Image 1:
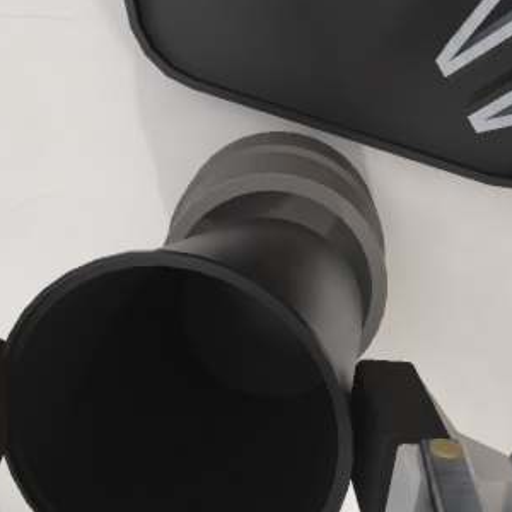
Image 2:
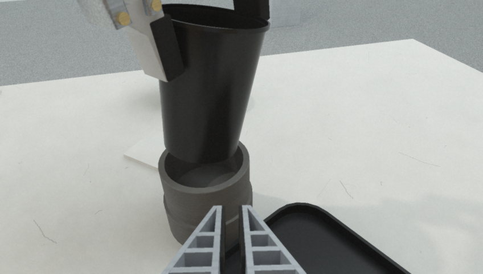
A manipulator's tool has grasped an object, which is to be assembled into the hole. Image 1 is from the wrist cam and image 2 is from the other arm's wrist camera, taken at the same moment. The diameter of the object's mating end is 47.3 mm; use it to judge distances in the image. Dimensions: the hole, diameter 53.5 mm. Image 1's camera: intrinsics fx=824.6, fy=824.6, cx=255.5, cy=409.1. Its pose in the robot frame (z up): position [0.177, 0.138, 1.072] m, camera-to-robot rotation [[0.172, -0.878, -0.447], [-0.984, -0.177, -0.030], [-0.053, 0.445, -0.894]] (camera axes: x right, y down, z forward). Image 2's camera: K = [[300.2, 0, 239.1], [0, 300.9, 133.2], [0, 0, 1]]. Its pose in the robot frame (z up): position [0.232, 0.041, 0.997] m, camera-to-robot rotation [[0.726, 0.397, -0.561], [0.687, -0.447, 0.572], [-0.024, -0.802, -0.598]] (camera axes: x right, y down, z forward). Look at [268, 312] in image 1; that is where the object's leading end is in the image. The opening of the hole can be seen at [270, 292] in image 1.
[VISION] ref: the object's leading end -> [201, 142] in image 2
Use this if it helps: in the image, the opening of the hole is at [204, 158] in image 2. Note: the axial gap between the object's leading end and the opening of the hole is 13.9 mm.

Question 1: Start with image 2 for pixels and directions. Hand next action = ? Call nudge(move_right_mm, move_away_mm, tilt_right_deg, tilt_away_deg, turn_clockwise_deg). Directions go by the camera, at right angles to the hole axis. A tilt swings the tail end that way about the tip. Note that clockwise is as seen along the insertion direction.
nudge(0.4, -0.5, -10, -5, 0)
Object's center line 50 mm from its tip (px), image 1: [213, 380]
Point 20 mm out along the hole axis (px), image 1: [267, 318]
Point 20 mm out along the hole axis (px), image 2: [201, 135]
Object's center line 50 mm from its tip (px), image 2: [207, 68]
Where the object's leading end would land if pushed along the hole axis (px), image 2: [203, 158]
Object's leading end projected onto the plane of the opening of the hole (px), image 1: [270, 294]
